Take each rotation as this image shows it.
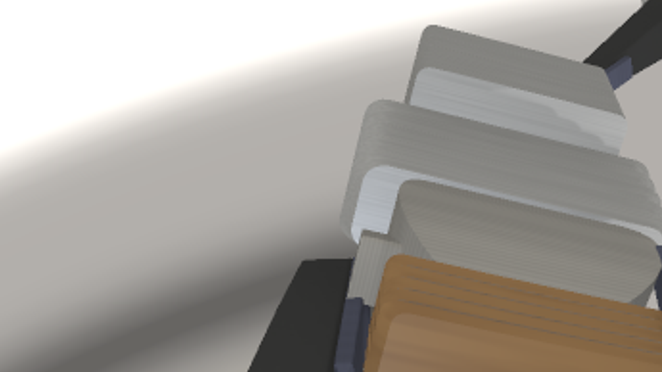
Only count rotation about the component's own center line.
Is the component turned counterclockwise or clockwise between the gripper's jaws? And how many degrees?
18° clockwise
